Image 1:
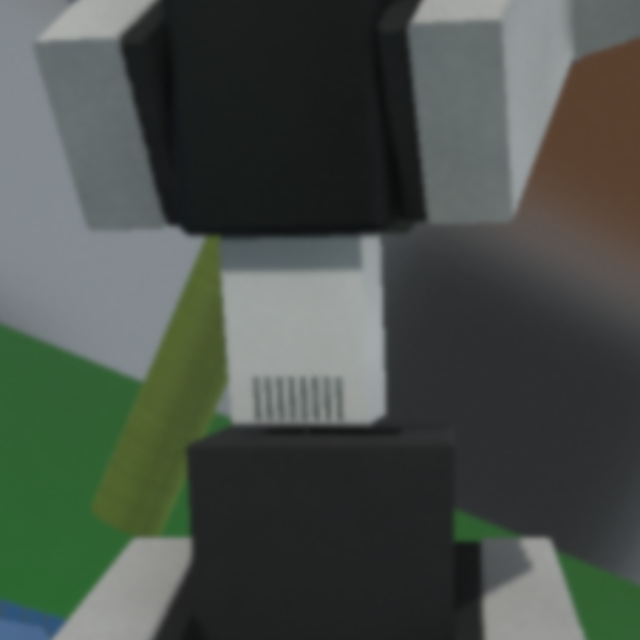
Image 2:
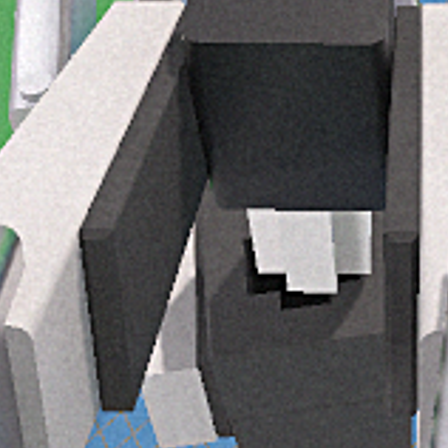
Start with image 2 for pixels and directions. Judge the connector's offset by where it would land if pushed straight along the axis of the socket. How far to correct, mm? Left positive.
1.8 mm

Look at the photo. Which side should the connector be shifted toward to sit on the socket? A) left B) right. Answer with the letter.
A

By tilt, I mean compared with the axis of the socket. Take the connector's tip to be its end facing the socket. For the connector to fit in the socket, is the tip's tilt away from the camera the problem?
No

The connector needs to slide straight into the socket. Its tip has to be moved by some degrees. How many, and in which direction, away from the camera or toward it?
4 degrees, away from the camera.

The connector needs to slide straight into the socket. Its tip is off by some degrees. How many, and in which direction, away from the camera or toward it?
4 degrees, toward the camera.

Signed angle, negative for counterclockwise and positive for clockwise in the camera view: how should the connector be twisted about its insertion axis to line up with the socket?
-9°

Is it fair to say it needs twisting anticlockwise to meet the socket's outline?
Yes
